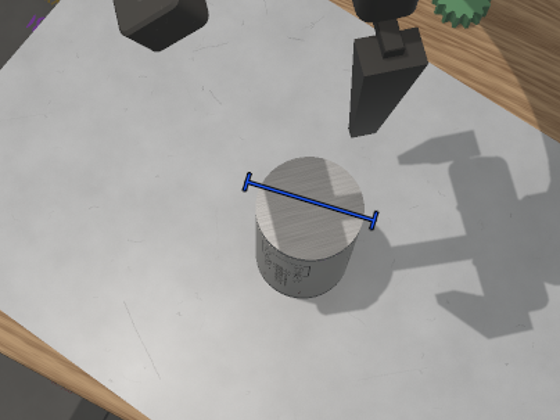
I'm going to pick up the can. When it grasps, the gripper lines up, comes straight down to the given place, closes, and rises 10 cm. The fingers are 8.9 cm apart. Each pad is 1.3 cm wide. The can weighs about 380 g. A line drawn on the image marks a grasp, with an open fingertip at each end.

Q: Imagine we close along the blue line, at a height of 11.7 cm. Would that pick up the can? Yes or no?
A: No
